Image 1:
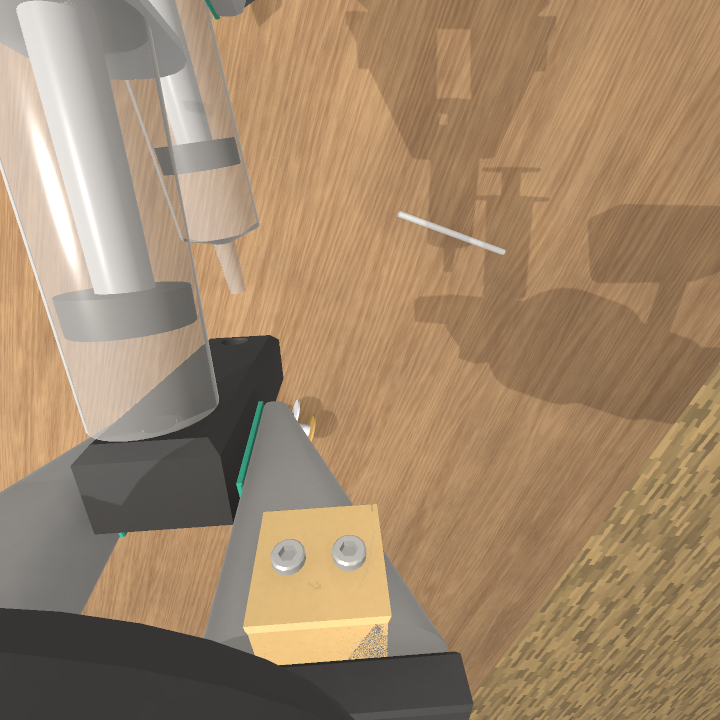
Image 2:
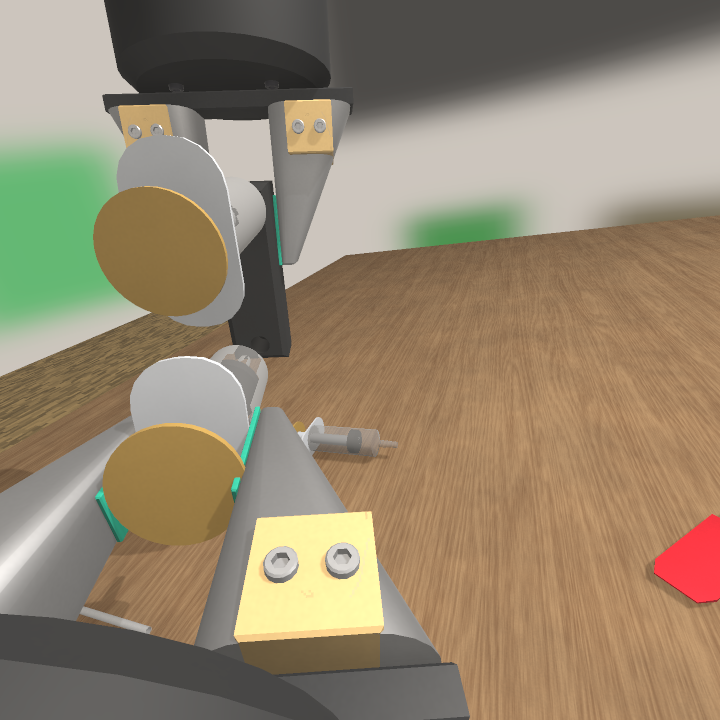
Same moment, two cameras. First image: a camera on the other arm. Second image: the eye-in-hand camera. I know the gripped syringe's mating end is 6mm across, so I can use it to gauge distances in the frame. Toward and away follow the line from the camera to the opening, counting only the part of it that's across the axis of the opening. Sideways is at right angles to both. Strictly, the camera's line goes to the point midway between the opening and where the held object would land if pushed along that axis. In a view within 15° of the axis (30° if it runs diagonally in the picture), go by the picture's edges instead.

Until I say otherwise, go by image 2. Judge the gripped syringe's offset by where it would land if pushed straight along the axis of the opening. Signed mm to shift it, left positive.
-3.6 mm

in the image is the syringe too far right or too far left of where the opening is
too far left

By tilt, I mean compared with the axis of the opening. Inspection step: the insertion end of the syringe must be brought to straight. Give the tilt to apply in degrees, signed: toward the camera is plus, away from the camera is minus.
13°

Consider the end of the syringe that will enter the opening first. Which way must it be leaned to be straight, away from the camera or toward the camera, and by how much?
Toward the camera, 13°

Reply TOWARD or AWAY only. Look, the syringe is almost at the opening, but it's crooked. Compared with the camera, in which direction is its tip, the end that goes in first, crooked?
AWAY
